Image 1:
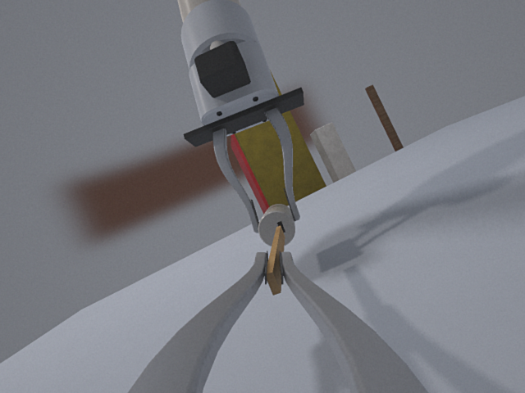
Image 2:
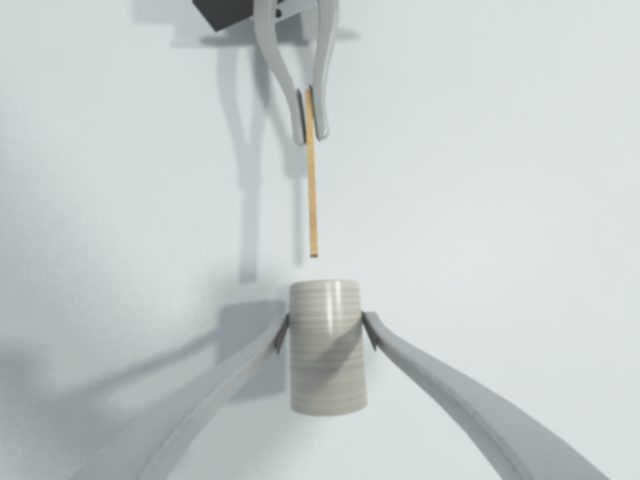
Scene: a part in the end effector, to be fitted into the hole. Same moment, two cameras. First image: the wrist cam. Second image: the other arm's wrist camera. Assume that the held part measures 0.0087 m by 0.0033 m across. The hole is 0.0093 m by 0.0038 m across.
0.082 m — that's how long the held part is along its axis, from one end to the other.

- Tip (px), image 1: (280, 231)
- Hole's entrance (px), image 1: (281, 227)
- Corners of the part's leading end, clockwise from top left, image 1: (276, 227), (280, 225), (285, 236), (280, 238)
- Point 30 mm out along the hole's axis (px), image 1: (279, 237)
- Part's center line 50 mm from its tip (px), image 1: (277, 255)
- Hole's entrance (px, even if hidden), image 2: (314, 283)
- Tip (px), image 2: (314, 256)
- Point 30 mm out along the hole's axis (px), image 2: (312, 214)
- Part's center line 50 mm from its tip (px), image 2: (310, 151)
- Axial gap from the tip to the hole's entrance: 11.6 mm
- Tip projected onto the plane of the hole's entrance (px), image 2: (314, 283)
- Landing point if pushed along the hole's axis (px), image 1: (281, 228)
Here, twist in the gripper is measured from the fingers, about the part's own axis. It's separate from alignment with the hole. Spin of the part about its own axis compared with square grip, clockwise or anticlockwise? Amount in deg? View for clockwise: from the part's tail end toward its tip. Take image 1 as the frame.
Anticlockwise, 21 deg
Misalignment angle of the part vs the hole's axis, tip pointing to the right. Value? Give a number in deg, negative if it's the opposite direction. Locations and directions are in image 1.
0
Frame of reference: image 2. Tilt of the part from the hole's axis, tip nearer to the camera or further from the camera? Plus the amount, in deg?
0 deg
